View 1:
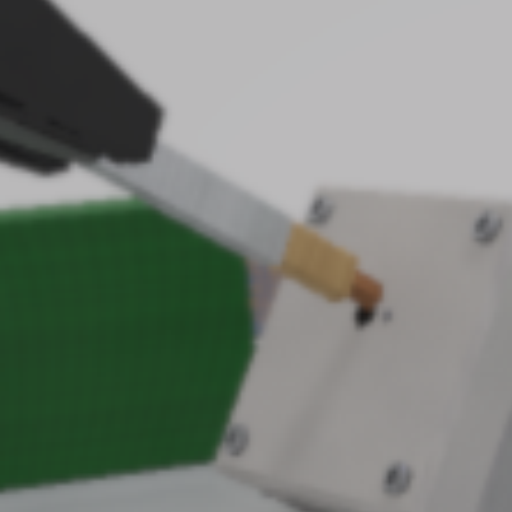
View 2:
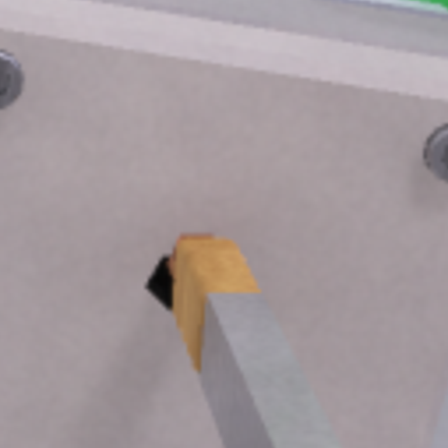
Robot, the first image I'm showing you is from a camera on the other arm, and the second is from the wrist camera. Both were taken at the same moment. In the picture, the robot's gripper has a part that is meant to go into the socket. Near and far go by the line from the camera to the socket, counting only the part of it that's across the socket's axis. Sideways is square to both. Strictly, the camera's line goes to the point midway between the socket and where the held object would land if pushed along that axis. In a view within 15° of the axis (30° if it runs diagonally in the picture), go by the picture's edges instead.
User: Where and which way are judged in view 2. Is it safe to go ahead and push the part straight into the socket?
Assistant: Not yet. Turn the part 8° clockwise, as seen from its rear end. Shift the part 2.3 mm left and 1.7 mm farther from the camera. Then push it straight in.
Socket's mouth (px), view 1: [365, 312]
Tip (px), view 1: [374, 296]
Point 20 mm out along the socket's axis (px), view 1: [266, 260]
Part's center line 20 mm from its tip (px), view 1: [275, 241]
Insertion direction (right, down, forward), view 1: [0.62, 0.30, 0.72]
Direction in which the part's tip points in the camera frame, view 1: [0.62, 0.32, 0.71]
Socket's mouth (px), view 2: [176, 282]
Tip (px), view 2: [194, 255]
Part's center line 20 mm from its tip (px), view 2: [231, 339]
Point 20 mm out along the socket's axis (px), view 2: [212, 373]
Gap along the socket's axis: 0.2 mm
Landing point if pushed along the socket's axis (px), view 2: [193, 254]
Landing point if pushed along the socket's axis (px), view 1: [375, 296]
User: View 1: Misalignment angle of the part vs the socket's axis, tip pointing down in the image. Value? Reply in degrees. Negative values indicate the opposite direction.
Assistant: 1
